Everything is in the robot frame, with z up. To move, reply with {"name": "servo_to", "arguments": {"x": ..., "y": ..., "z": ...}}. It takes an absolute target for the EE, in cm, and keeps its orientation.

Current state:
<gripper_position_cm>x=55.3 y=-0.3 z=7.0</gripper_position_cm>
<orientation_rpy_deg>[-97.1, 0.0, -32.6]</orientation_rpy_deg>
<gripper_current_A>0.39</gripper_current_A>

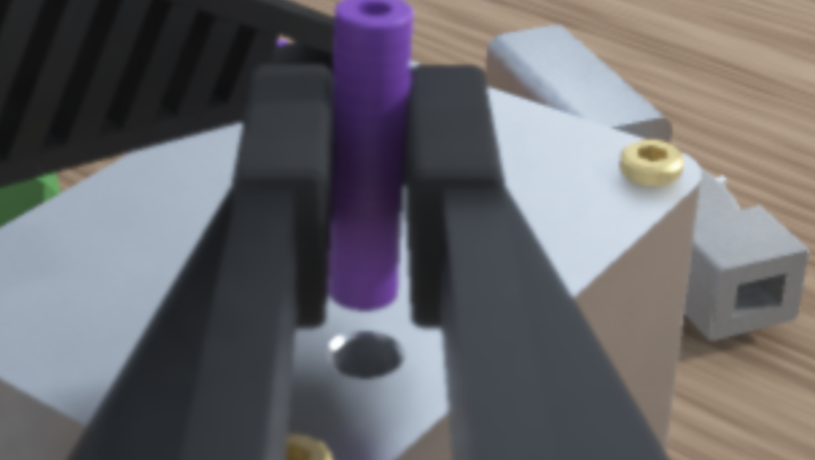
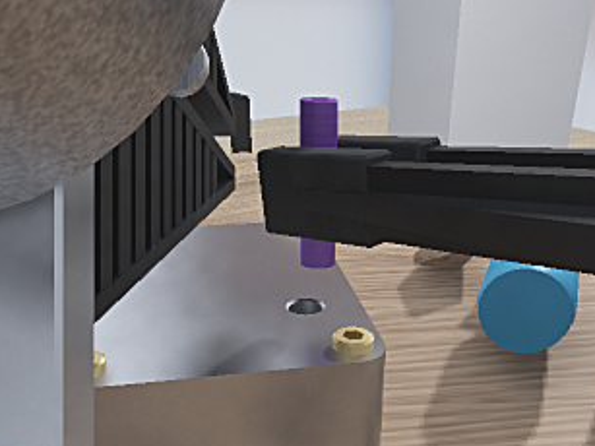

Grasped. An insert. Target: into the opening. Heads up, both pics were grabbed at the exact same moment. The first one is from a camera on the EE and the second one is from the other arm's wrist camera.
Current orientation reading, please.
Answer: [-97.1, 0.0, -32.6]
